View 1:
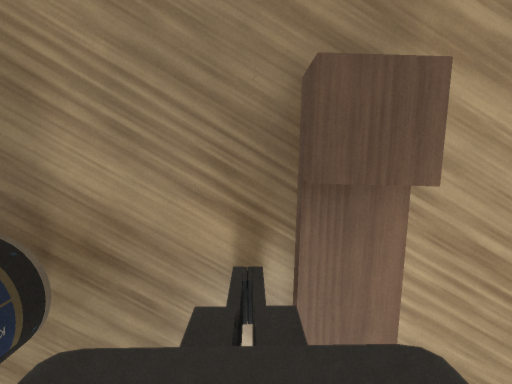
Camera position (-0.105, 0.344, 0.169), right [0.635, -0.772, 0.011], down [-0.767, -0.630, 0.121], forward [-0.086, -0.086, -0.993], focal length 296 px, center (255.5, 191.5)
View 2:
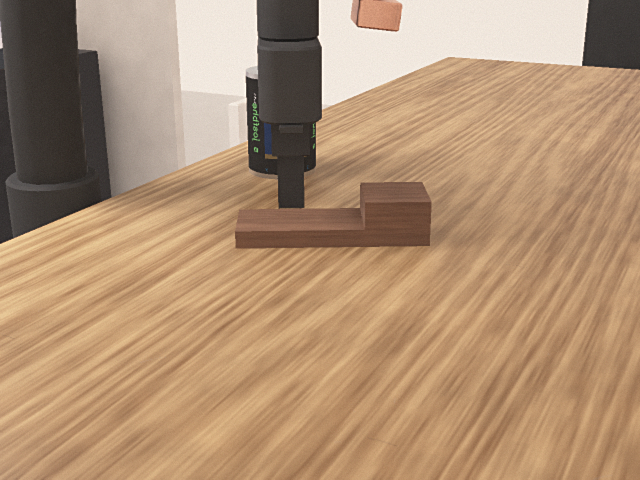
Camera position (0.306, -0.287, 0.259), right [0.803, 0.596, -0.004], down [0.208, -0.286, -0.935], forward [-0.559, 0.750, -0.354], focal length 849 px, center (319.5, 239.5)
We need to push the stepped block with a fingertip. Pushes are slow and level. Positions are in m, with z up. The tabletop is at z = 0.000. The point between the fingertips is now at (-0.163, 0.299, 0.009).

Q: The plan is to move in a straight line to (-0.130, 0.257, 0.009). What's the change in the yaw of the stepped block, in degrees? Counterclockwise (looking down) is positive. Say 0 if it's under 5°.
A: 21
